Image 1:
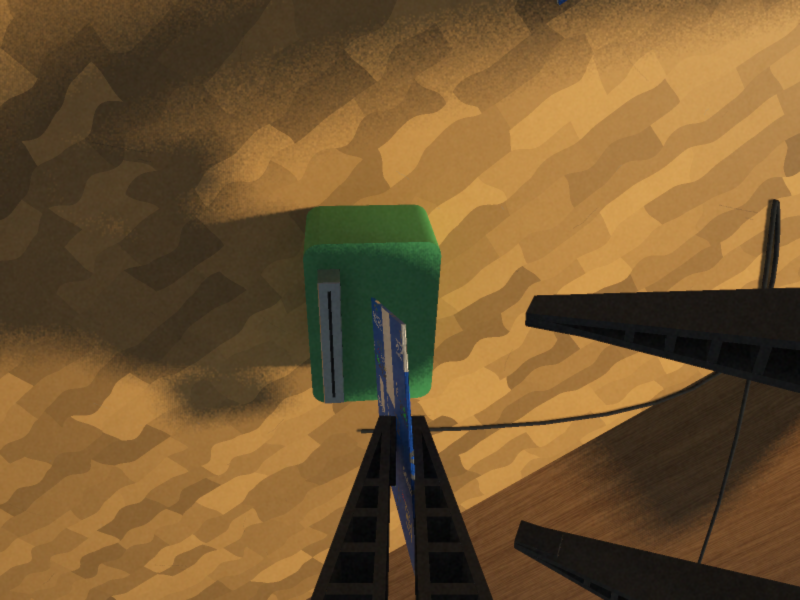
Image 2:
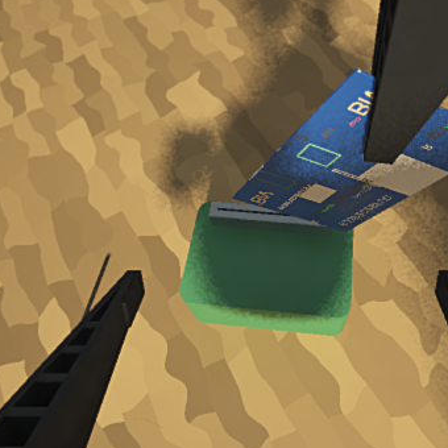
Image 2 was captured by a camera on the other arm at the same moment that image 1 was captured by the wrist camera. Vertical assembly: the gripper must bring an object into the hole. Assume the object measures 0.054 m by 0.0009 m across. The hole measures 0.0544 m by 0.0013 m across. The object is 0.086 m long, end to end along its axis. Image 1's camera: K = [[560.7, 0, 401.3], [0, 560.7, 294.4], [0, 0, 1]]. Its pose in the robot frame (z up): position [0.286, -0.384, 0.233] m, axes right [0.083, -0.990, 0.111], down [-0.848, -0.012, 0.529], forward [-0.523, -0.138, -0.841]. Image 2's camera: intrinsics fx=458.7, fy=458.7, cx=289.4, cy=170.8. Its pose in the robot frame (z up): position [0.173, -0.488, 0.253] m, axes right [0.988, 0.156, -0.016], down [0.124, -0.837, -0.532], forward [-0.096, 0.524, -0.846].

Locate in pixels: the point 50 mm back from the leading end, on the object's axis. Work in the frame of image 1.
(392, 410)

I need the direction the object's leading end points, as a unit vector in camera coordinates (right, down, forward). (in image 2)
[-0.46, 0.42, 0.78]

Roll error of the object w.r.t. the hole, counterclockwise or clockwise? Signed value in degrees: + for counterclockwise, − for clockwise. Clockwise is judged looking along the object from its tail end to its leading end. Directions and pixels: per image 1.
2

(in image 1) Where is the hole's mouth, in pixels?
(331, 347)

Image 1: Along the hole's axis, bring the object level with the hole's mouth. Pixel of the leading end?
(371, 321)

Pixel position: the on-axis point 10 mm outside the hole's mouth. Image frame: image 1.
(331, 363)

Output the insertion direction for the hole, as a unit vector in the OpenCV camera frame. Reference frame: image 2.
[0.02, 0.53, 0.85]

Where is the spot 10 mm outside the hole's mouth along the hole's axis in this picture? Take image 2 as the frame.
(270, 204)

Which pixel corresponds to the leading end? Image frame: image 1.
(377, 373)

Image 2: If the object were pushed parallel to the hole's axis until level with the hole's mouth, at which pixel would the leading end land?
(292, 246)

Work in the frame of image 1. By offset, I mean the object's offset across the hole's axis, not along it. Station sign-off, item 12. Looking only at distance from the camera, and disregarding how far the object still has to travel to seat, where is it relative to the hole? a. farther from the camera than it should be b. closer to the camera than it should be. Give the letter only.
b

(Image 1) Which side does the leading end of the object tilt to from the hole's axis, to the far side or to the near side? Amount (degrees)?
far side, 29°

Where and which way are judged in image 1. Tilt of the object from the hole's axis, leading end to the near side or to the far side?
far side

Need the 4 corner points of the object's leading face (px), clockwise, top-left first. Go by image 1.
(371, 301), (373, 301), (383, 444), (380, 444)

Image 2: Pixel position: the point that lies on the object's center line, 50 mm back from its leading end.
(361, 163)

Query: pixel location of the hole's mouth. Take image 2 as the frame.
(271, 213)

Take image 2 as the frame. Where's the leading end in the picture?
(292, 215)
